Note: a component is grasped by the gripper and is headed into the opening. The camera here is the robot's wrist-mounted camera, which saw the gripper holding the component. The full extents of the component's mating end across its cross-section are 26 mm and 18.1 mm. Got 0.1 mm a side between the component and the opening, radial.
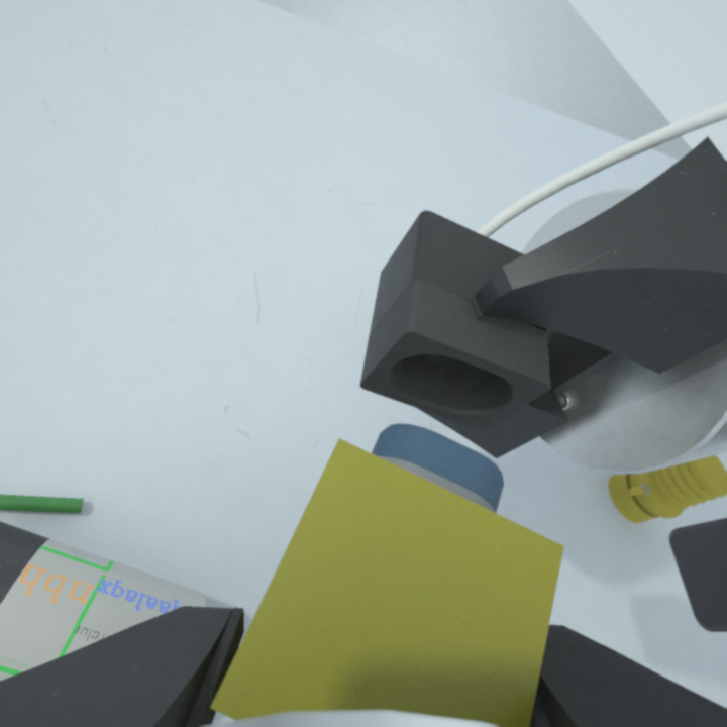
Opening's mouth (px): [450, 387]
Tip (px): [441, 455]
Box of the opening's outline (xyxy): [388, 354, 513, 414]
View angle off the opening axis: 58°
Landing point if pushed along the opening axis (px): [445, 399]
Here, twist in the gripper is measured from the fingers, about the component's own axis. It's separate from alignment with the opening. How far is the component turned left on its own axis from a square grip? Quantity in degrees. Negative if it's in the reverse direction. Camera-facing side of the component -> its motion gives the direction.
-12
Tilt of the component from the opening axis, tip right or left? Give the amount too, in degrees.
14° right
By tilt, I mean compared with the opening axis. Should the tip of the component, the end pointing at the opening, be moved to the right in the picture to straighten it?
No
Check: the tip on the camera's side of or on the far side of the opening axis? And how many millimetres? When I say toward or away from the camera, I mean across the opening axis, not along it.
5.2 mm to the far side
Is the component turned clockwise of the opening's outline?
No.
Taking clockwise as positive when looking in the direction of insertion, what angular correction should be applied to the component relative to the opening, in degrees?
10°
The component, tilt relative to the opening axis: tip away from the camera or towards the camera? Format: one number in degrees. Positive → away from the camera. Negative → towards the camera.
0
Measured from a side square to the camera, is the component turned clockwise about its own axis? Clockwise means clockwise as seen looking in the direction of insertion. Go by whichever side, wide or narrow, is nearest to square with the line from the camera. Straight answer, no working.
Yes
